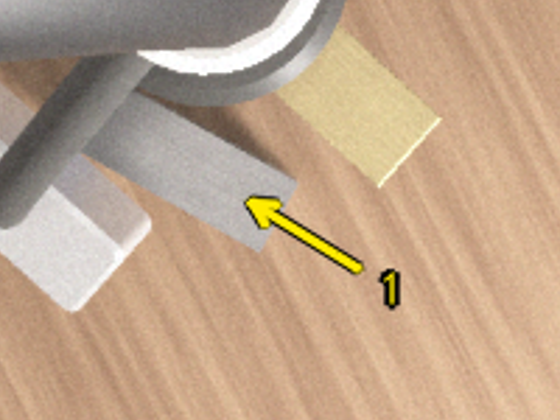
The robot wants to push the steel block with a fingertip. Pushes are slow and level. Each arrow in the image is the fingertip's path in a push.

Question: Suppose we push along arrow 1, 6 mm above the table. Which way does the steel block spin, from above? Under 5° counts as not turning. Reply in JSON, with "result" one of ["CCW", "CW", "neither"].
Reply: {"result": "neither"}
